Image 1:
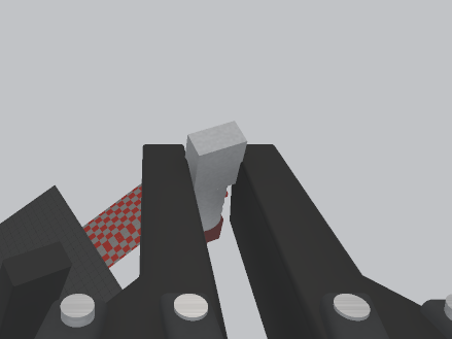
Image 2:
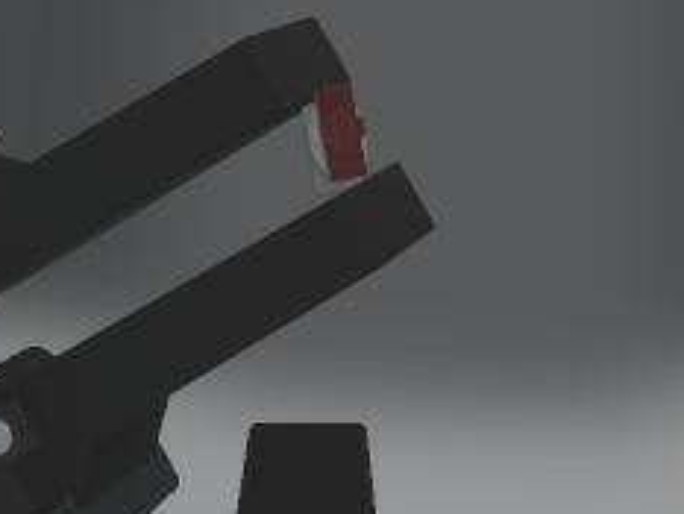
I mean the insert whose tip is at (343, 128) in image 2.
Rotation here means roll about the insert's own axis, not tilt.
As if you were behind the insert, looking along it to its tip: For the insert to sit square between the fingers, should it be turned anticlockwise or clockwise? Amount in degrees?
19.4° clockwise
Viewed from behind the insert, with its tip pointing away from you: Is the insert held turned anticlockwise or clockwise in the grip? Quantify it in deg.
19.4° anticlockwise
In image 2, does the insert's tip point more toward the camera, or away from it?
Toward
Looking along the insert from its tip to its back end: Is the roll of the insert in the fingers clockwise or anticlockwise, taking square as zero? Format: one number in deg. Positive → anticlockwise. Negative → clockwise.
-19.4
